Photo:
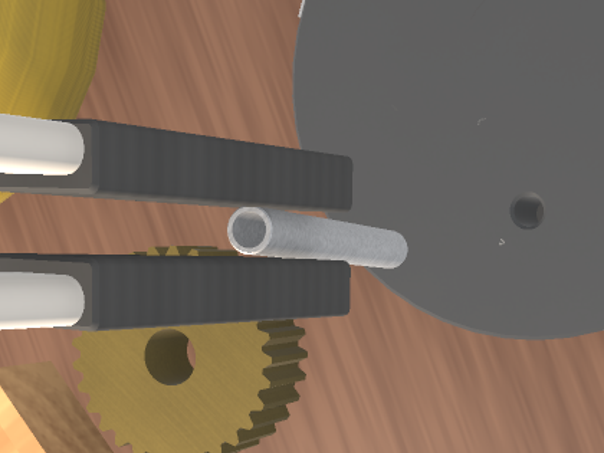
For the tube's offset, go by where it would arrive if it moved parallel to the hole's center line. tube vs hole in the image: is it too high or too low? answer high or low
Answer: low
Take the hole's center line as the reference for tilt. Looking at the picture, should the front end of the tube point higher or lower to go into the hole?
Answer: higher
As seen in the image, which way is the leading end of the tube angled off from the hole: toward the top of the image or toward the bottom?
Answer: bottom
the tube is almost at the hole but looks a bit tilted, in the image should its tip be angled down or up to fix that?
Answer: its tip should be angled up.
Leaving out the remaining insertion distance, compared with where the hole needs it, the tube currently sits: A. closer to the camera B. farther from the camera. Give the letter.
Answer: B
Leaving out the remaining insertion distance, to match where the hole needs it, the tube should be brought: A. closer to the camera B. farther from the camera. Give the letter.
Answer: A
